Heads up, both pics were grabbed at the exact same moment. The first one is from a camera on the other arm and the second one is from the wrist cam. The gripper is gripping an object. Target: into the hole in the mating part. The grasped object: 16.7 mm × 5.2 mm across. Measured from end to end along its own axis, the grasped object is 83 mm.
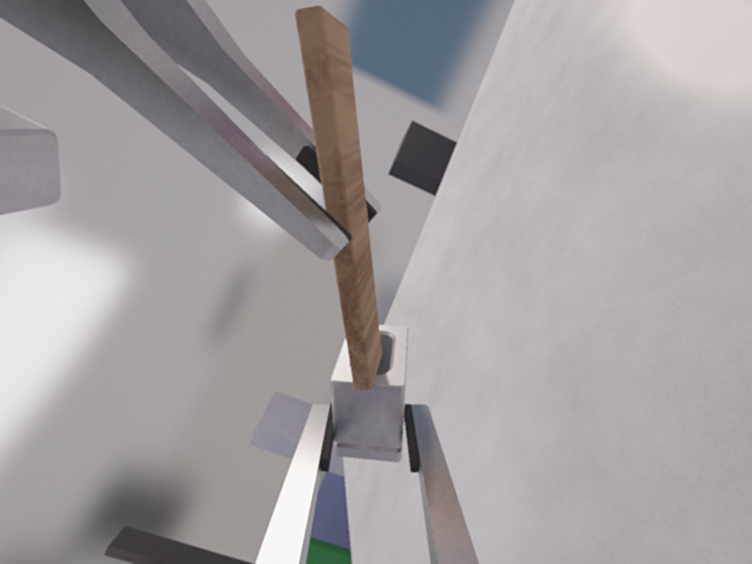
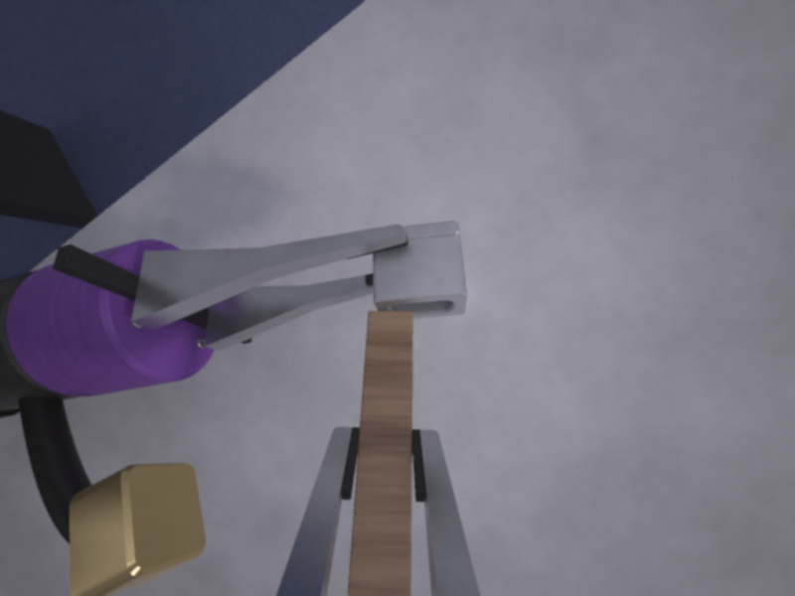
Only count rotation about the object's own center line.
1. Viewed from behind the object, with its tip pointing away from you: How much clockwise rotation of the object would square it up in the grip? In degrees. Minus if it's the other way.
4.5
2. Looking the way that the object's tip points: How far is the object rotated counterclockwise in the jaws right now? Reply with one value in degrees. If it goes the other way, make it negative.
4.5
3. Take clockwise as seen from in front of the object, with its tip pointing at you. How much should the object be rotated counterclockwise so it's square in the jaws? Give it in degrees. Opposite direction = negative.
4.5
